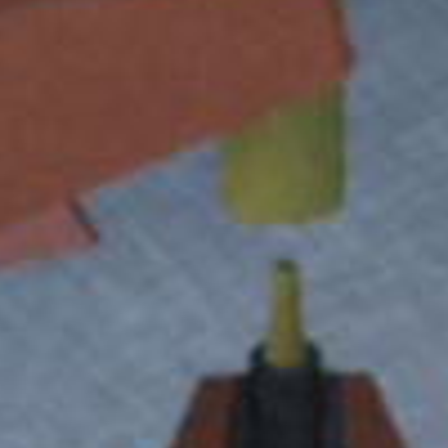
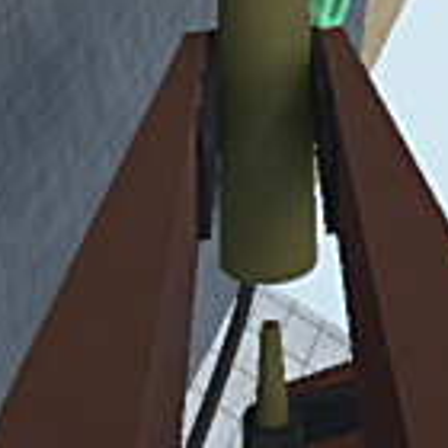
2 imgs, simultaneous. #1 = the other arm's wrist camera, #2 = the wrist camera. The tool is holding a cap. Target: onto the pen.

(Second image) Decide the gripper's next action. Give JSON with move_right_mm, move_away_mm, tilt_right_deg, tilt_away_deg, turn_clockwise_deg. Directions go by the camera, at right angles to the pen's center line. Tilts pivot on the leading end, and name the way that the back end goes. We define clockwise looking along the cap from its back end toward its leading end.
{"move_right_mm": 0.0, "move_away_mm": 0.2, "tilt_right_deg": 0, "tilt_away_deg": 0, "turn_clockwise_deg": 0}
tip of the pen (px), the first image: (284, 265)
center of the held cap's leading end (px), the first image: (281, 199)
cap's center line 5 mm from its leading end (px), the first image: (281, 156)
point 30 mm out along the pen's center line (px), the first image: (281, 3)
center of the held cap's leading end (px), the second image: (268, 262)
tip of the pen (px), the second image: (270, 324)
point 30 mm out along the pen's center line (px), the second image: (265, 89)
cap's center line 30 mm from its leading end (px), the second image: (264, 35)
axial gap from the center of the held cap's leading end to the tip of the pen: 7.6 mm
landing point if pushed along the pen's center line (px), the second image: (270, 325)
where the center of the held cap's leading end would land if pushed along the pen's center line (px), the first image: (282, 265)
